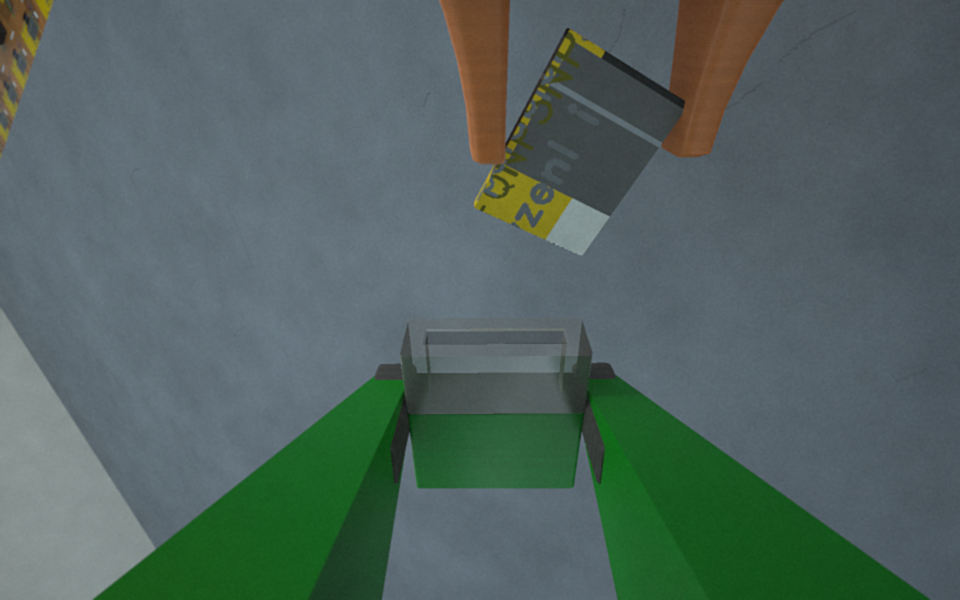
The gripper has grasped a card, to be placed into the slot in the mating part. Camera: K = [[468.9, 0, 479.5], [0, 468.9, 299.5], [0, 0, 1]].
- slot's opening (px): [495, 336]
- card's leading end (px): [529, 230]
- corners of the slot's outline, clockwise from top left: [427, 330], [563, 329], [566, 342], [424, 342]
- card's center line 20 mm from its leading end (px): [588, 135]
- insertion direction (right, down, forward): [0.01, 0.86, 0.52]
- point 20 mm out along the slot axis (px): [496, 237]
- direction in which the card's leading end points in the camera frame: [-0.46, 0.74, 0.49]
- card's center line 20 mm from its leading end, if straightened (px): [534, 121]
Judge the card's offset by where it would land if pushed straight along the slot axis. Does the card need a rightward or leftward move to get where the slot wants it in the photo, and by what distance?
Leftward, 5.8 mm
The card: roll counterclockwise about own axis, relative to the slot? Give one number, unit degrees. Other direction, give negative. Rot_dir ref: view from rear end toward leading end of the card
5
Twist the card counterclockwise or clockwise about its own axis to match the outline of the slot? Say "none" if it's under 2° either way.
clockwise
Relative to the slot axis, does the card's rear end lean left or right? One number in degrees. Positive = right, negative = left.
28
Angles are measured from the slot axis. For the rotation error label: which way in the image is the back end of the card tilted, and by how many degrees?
Right, 28°
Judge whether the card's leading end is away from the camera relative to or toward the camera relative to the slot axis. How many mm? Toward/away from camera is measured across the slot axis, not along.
13.0 mm away
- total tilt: 28°
